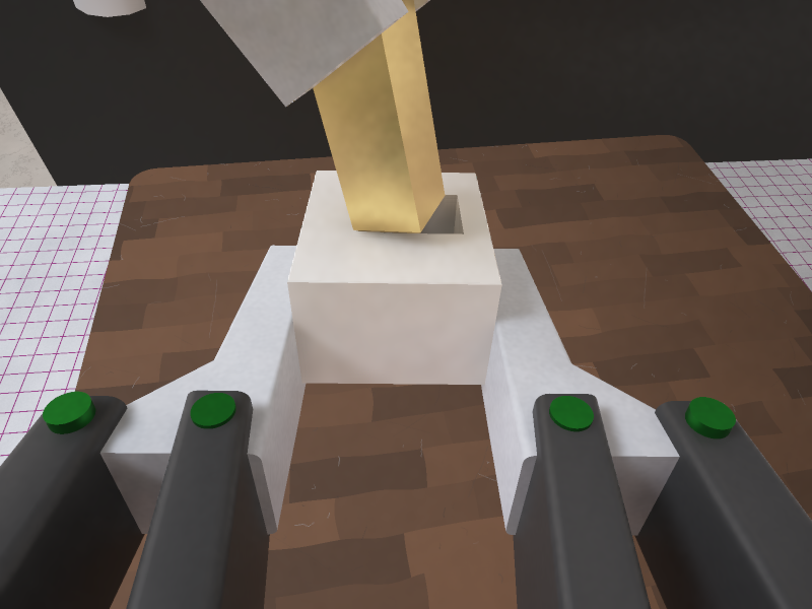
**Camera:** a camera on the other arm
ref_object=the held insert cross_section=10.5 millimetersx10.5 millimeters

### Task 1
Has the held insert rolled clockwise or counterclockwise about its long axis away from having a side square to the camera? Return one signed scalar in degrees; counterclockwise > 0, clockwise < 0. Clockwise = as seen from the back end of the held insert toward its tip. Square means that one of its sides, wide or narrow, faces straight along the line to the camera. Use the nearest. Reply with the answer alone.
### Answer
-28.0

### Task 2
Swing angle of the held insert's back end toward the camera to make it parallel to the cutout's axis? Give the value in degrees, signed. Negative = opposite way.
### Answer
2.2

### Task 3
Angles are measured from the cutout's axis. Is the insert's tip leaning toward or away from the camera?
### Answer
It's leaning toward the camera.

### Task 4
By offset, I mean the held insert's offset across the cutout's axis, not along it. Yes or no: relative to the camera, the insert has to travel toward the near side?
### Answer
No

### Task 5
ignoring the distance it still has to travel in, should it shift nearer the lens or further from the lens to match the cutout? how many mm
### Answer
further from the lens, 3 mm

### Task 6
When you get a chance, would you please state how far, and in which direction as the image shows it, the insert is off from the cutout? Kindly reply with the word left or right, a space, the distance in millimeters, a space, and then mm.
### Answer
left 3 mm

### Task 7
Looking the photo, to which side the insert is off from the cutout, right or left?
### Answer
Left

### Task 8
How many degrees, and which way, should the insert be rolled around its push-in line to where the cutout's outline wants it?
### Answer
21.9° counterclockwise.

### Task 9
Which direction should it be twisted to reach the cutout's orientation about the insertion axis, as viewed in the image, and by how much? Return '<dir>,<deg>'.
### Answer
counterclockwise,21.9

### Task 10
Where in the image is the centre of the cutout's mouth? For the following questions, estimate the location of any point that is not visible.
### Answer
(422, 213)

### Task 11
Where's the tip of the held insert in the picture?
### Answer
(400, 215)

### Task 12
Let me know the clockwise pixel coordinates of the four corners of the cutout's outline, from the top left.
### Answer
(385, 193), (457, 195), (463, 234), (383, 233)

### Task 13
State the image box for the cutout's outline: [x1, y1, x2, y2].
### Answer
[383, 193, 463, 234]

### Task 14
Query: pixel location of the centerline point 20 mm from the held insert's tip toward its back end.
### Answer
(370, 75)

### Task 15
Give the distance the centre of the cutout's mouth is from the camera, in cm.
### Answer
8.4 cm

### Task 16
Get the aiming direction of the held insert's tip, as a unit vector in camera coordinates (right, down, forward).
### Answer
[0.19, 0.78, 0.59]

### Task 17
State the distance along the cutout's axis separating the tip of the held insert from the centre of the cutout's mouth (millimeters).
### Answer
1 mm

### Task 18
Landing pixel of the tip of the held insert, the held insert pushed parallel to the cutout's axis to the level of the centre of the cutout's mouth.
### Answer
(400, 223)
